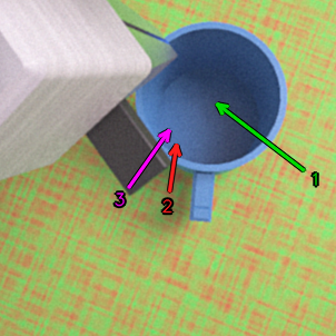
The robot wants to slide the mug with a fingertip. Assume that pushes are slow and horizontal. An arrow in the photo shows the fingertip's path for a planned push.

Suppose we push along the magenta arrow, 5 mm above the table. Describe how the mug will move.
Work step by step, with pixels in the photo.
The push goes from [129, 187] to [168, 131].
In the photo, it goes mostly up.
The center of mass is at [208, 120]. Projected to the push's height, it's at [206, 127].
The push's line passes left of the center of mass.
Pushing up, left of the center of mass, turns it clockwise.
Answer: It slides, and turns clockwise by about 10° (seen from above).
